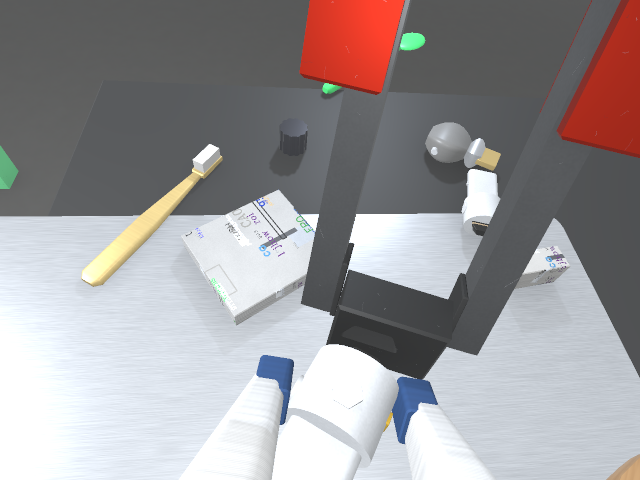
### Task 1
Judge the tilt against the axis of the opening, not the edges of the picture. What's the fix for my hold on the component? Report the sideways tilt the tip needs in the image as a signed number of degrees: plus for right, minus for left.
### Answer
-12°

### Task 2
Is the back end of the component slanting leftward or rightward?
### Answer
It slants leftward.

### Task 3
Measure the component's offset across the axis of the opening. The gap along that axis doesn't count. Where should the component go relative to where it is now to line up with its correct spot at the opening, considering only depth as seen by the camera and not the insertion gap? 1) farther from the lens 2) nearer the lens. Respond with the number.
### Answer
2
